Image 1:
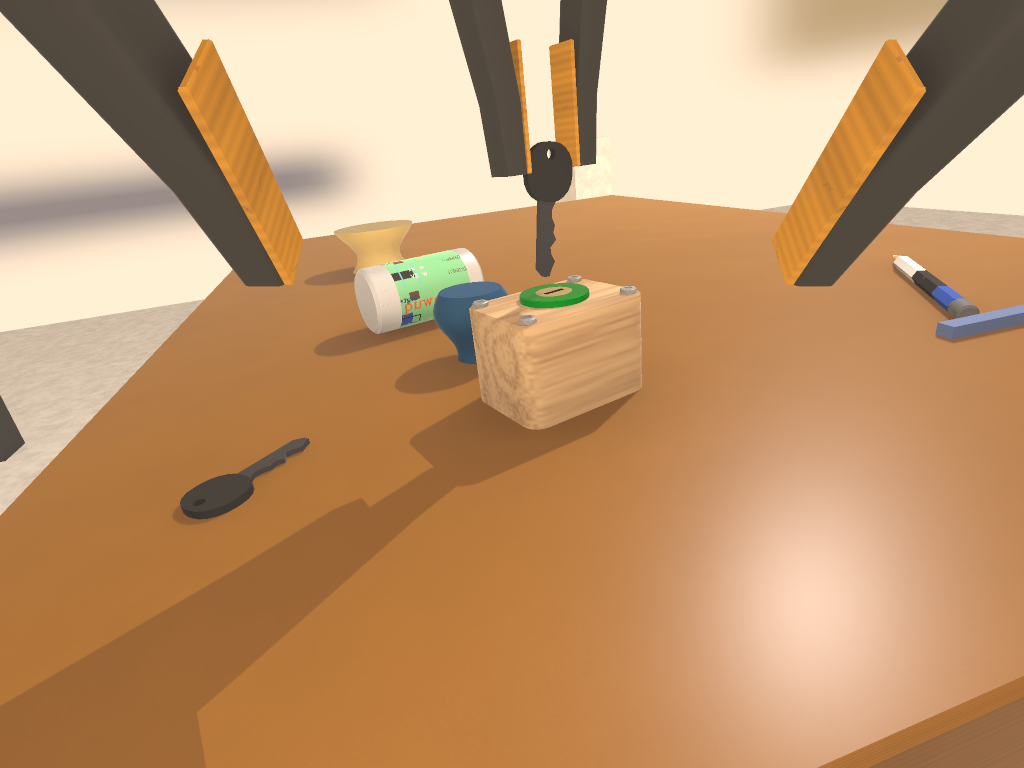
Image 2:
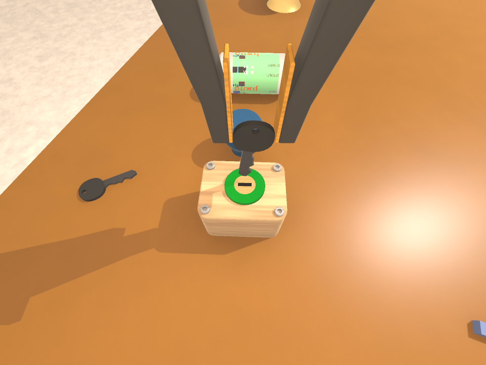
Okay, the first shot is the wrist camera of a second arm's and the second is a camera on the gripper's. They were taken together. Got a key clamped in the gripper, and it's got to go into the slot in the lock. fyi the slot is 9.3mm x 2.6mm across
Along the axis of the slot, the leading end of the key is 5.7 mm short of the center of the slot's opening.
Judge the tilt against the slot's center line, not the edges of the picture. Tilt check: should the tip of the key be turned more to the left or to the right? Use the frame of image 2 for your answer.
right

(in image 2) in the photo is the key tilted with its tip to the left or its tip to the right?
left

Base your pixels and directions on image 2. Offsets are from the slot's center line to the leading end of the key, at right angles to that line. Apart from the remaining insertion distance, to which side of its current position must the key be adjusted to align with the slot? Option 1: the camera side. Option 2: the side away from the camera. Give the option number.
1

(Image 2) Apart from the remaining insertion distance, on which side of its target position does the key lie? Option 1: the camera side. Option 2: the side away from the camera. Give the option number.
2
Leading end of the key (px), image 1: [545, 276]
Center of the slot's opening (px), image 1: [553, 291]
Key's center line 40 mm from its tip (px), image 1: [548, 170]
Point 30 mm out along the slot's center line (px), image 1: [547, 214]
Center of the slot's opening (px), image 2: [244, 184]
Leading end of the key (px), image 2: [244, 174]
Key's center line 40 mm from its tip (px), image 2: [253, 136]
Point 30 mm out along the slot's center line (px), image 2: [245, 159]
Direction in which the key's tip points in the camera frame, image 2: [-0.11, 0.46, 0.88]
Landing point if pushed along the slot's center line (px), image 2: [244, 179]
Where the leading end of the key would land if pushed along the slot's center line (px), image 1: [546, 290]
